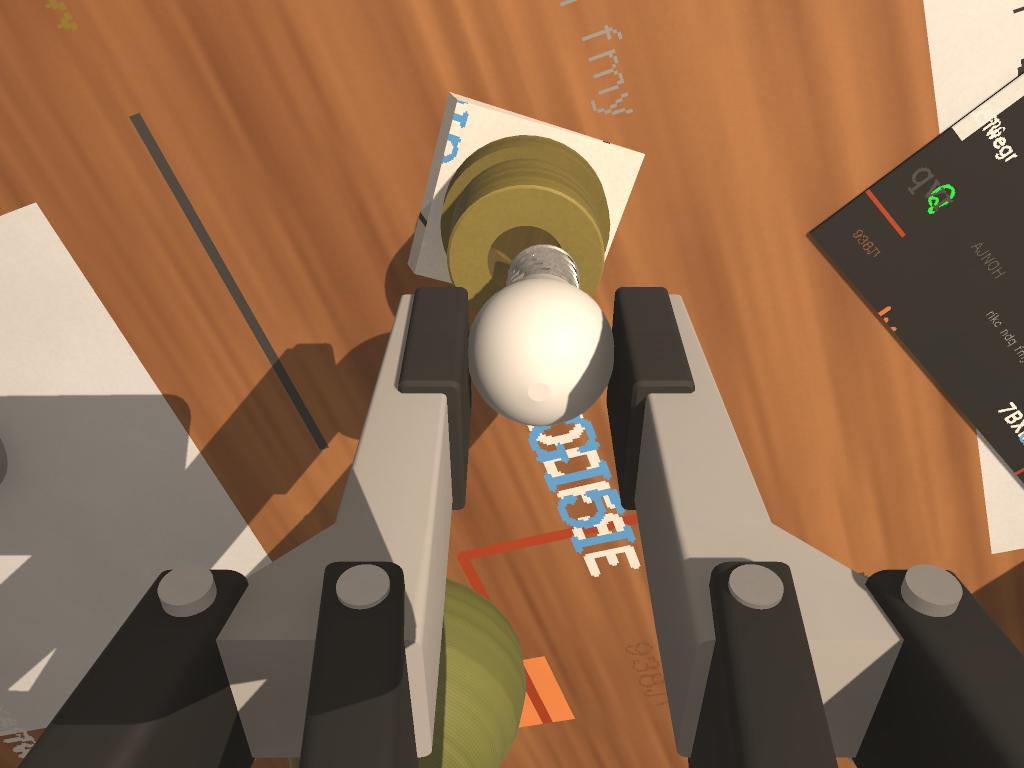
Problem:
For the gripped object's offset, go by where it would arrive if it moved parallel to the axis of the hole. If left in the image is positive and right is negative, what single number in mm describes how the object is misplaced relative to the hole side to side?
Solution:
-3 mm
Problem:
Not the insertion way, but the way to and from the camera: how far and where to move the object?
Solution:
2 mm closer to the camera
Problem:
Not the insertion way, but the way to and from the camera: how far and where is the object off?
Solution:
2 mm too far from the camera
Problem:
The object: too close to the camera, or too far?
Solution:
Too far
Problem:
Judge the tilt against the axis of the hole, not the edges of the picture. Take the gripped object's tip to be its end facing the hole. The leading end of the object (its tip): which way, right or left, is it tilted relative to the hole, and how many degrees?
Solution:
Right, 2.3°
